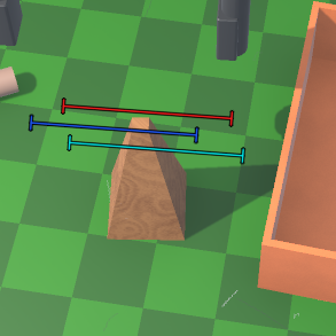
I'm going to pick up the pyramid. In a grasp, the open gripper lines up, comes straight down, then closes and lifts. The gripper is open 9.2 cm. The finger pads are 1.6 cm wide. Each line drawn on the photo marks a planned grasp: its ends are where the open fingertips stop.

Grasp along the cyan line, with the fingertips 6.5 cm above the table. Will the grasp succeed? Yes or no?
Yes
